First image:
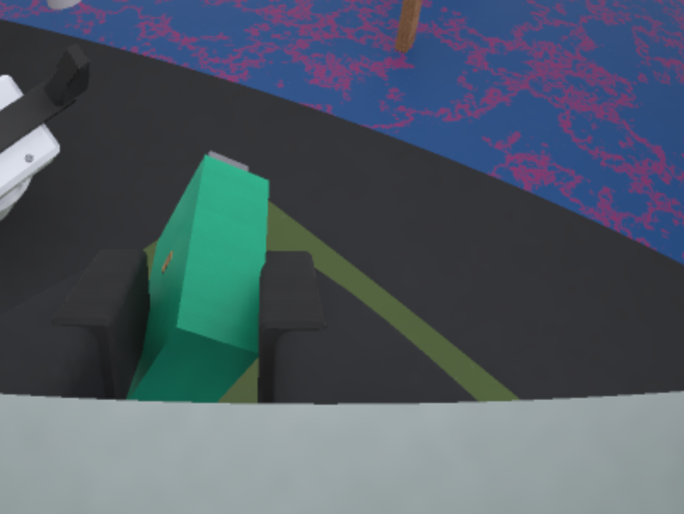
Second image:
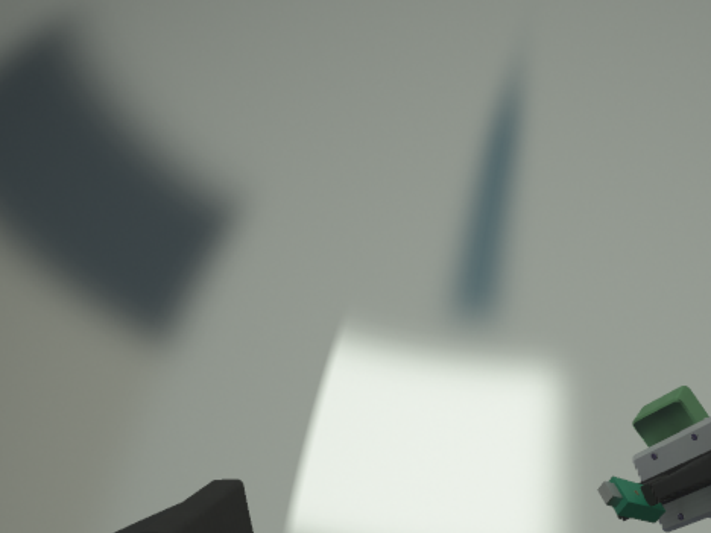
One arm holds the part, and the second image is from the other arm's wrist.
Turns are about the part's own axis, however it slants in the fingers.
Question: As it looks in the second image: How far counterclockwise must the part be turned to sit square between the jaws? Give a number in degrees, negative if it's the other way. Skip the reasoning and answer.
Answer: -26
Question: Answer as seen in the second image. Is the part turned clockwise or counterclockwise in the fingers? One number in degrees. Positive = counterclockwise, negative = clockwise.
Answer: +26
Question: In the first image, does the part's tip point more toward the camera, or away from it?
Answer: Away
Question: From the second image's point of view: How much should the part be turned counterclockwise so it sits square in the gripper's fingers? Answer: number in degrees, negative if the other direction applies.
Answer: -26
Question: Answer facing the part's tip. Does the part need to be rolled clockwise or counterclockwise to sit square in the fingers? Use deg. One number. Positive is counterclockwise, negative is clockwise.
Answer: -26
